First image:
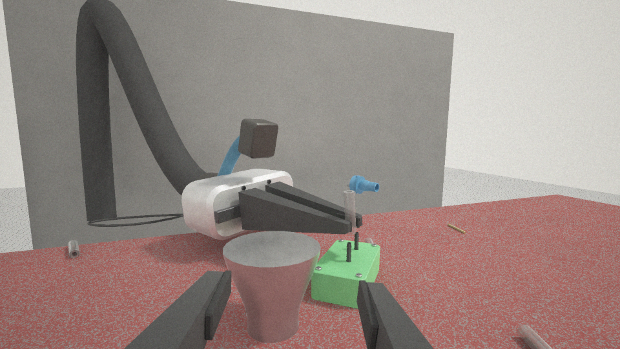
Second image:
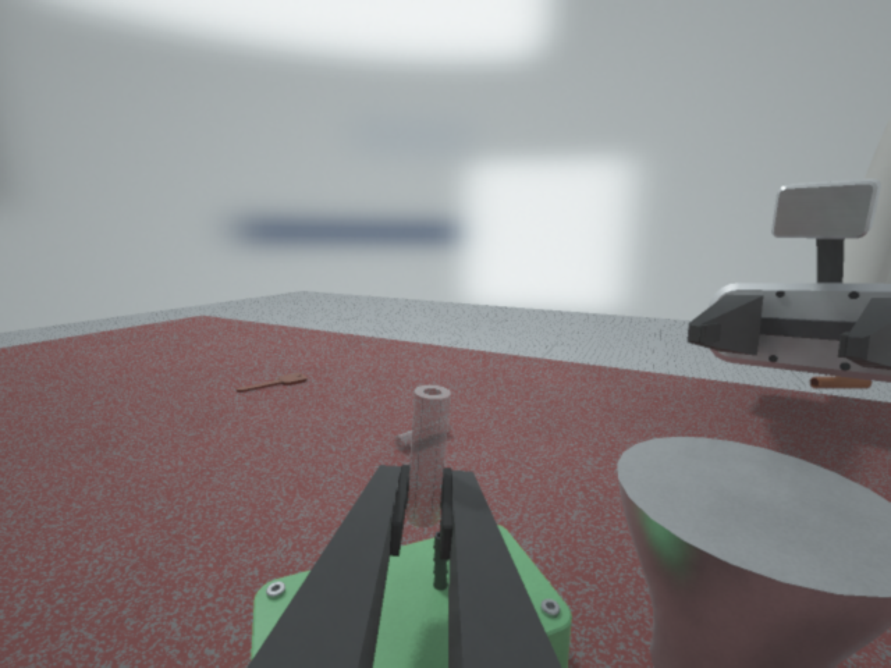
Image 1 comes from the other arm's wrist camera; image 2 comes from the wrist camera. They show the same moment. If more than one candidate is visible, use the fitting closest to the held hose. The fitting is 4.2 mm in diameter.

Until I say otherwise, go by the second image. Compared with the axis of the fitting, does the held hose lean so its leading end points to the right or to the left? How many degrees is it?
4° left

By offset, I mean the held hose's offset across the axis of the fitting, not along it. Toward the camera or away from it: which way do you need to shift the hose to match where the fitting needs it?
Away
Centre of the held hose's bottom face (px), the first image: [350, 232]
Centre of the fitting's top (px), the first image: [349, 242]
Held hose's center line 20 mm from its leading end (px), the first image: [349, 209]
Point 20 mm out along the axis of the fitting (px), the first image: [349, 219]
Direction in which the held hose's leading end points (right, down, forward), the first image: [0.06, 0.98, 0.18]
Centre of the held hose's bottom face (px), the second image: [422, 517]
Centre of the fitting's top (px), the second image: [440, 534]
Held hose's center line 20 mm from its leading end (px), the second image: [428, 448]
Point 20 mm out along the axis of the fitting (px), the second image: [441, 467]
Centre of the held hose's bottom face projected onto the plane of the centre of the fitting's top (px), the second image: [422, 539]
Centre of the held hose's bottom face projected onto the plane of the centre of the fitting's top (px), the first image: [350, 240]
